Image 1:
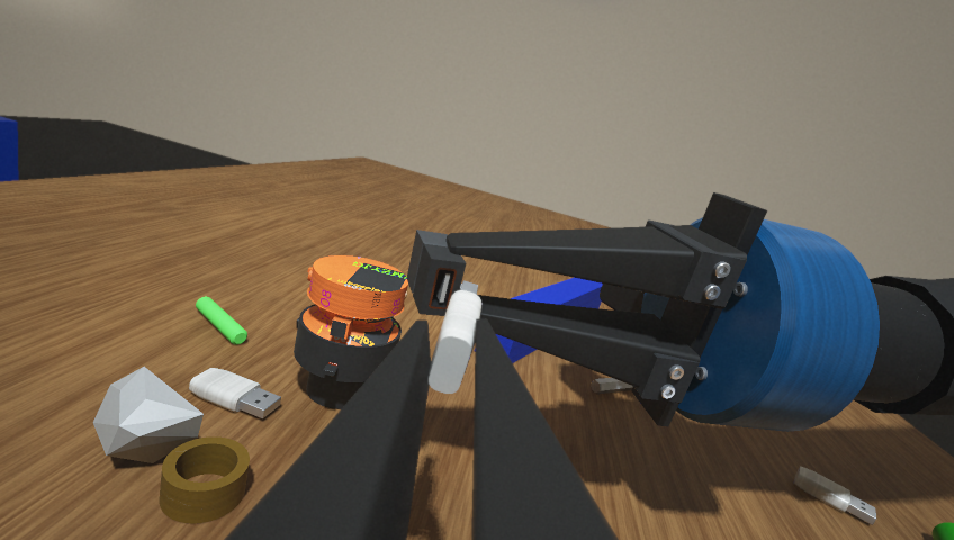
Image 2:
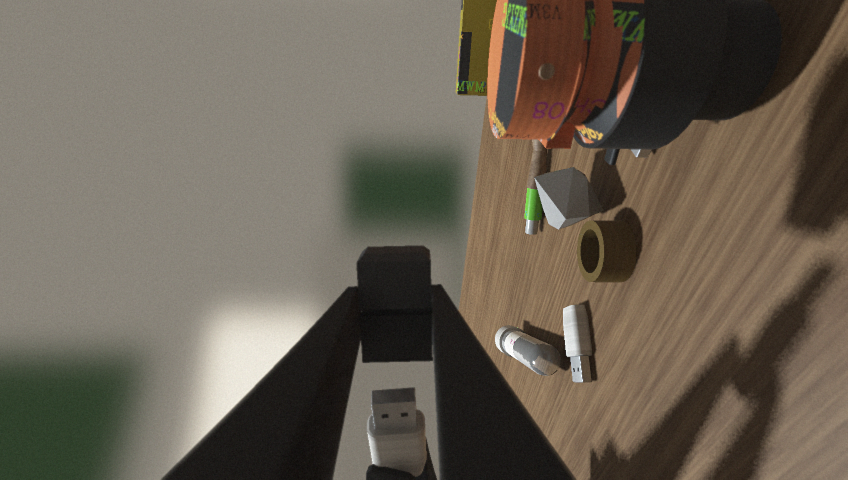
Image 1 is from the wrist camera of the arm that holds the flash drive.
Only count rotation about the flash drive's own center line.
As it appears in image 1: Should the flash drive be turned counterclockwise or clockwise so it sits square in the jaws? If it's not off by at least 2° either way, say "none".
counterclockwise
